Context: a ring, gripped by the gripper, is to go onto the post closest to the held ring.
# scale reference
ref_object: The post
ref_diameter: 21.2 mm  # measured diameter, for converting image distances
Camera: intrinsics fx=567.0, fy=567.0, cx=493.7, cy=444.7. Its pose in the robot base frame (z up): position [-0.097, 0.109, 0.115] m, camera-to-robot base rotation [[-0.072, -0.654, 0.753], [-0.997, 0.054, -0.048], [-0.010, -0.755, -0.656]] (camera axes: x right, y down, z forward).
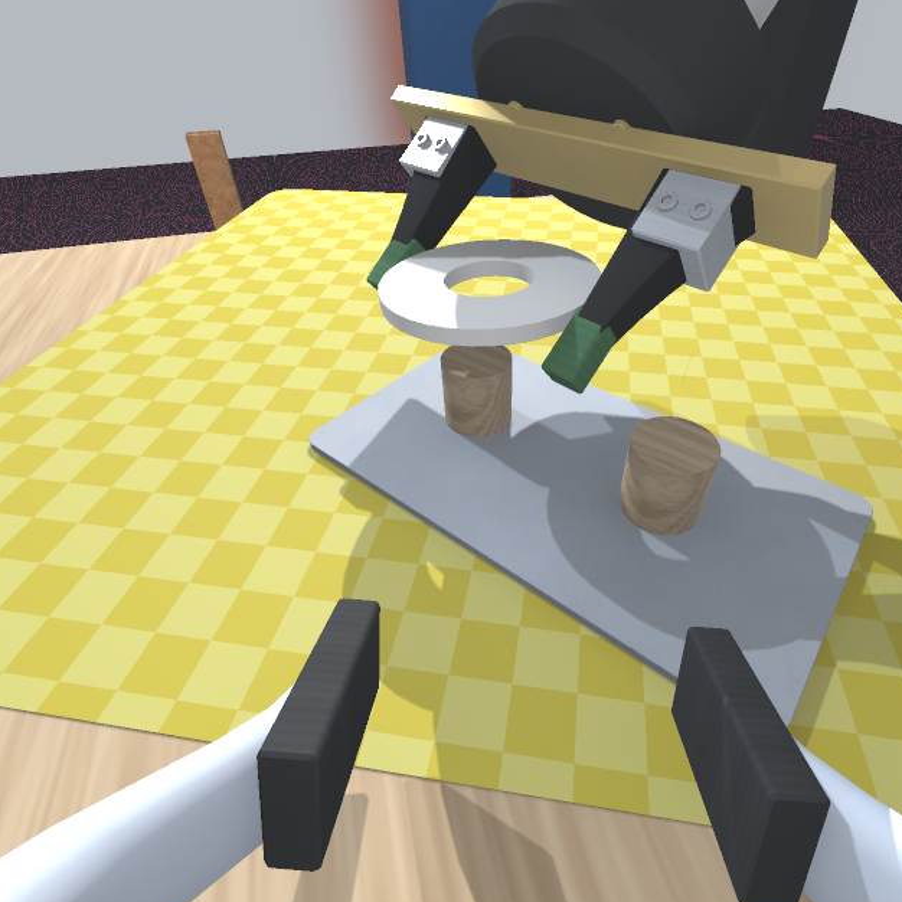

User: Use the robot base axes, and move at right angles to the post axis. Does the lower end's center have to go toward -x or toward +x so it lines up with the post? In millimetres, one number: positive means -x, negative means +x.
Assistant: -0.5
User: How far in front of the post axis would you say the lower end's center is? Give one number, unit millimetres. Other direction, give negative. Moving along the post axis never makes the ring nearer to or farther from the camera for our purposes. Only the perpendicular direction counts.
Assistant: +0.3
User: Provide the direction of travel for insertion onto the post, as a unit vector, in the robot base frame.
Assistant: [0.00, 0.00, -1.00]
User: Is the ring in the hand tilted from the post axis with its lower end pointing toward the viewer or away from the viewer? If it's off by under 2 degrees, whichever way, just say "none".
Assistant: toward
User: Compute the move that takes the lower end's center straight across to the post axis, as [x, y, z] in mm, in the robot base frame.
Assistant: [0.5, 4.3, 0.0]
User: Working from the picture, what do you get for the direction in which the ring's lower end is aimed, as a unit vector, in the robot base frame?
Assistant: [-0.04, -0.04, -1.00]
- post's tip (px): (476, 358)
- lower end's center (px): (490, 293)
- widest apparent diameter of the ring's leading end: 220 px
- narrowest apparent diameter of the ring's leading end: 92 px
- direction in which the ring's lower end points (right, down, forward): [0.05, 0.78, 0.62]
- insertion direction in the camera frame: [0.01, 0.75, 0.66]
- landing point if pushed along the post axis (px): (491, 358)
